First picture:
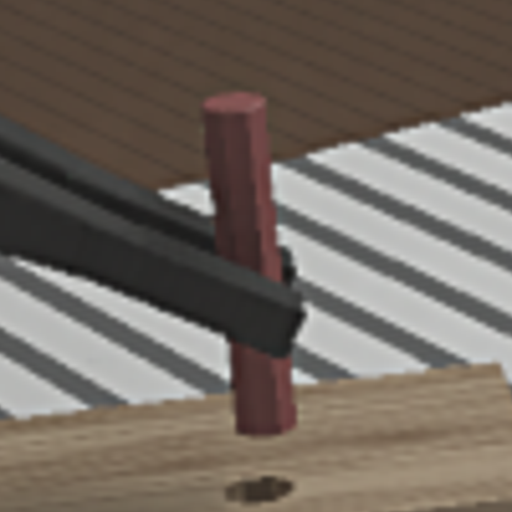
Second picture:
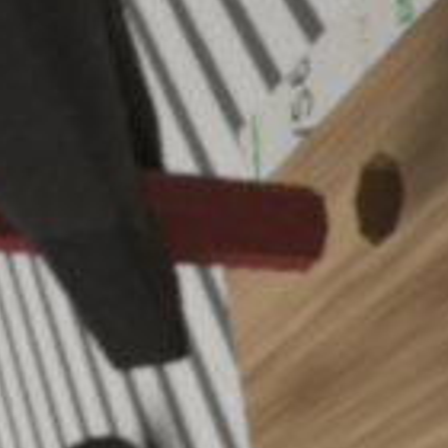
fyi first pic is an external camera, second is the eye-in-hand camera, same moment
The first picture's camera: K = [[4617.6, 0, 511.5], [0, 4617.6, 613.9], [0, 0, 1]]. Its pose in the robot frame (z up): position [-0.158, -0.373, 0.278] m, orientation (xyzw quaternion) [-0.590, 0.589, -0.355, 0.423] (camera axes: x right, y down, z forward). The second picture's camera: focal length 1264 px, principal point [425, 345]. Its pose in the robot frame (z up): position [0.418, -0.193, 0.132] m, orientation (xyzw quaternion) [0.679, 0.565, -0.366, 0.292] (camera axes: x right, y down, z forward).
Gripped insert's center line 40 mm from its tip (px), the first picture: [234, 125]
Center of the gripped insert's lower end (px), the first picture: [266, 427]
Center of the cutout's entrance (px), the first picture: [259, 490]
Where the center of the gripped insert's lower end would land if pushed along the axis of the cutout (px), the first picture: [272, 480]
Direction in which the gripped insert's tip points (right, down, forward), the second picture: [0.83, 0.02, 0.56]

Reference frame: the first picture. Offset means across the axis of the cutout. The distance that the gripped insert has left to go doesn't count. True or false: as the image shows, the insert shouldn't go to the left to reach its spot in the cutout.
False

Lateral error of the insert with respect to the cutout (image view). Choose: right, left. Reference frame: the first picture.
Right

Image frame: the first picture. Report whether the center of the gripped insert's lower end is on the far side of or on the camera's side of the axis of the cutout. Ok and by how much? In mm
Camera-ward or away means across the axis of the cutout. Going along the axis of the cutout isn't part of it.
Far side, 3.1 mm
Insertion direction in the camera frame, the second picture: [0.83, 0.02, 0.56]
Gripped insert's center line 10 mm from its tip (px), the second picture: [214, 221]
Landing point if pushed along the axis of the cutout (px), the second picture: [374, 234]

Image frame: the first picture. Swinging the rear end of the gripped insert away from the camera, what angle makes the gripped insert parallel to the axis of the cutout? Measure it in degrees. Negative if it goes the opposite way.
0
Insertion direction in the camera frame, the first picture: [0.08, 0.92, 0.39]
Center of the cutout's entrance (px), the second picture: [378, 198]
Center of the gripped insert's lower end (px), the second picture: [310, 229]
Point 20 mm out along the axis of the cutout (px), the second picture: [189, 179]

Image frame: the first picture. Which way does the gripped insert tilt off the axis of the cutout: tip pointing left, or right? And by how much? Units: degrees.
0°
